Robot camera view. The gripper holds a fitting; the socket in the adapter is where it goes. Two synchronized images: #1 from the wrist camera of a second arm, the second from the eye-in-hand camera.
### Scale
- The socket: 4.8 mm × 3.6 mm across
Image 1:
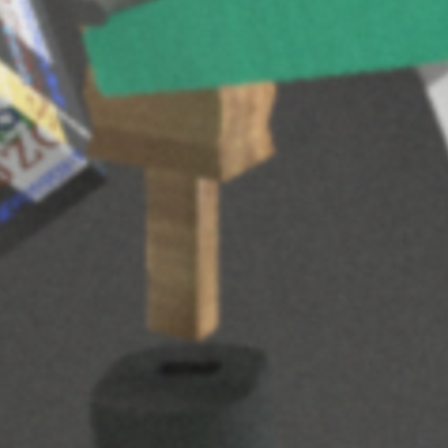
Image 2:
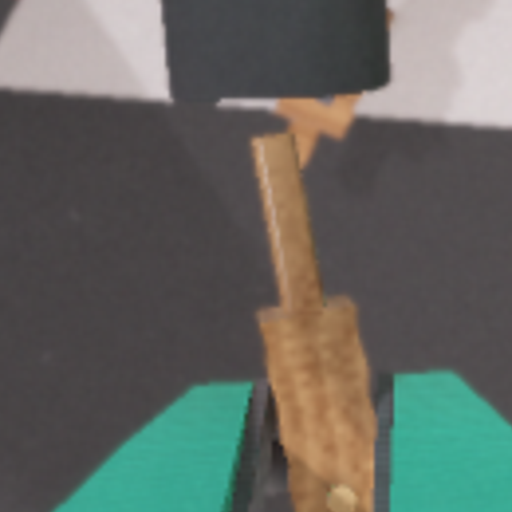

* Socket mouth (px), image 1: x=188, y=368
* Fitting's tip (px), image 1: x=182, y=328
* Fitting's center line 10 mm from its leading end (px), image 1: x=181, y=201
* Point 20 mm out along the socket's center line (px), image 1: x=168, y=101
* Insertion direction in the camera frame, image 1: [0.05, 0.94, 0.34]
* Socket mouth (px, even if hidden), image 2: x=260, y=92
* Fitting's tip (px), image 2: x=273, y=135
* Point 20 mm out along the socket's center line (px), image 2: x=280, y=347
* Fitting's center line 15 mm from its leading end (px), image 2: x=308, y=327
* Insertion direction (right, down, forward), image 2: [-0.05, -0.97, -0.25]
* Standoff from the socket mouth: 3 mm
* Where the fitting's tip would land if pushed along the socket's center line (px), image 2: x=269, y=91
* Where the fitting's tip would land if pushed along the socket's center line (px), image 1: x=185, y=371
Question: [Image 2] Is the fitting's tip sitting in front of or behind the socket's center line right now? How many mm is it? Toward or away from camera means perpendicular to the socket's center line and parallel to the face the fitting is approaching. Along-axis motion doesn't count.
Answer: 0 mm
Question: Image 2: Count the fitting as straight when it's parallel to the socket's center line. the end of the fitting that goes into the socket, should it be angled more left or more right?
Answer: right
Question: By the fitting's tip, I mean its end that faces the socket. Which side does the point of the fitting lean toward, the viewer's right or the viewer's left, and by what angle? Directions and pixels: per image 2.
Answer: The viewer's left, 6°
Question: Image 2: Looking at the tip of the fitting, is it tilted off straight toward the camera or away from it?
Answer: Away
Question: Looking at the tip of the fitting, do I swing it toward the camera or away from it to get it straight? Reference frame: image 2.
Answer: Toward
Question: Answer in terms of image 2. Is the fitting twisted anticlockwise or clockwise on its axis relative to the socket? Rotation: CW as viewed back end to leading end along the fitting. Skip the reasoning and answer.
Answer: Clockwise
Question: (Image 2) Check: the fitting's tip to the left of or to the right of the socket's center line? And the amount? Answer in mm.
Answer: 1 mm right
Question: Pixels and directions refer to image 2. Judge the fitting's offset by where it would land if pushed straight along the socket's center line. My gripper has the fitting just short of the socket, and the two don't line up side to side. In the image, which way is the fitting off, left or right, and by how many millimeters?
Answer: Right, 1 mm
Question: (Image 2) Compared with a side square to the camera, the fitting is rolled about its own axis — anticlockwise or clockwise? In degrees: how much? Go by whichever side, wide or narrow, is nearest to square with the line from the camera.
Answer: Can't tell exactly from this view: somewhere between 12 degrees clockwise and 20 degrees anticlockwise. A closer look or another angle would help.
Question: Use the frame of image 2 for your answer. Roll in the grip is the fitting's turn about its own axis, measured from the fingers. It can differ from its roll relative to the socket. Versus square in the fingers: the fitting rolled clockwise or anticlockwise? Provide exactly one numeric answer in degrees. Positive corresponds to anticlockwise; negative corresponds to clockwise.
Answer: -8
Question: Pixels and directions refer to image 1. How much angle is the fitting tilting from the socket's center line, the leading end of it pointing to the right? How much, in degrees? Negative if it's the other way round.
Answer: -3
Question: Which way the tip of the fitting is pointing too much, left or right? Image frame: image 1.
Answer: It points too much to the left.
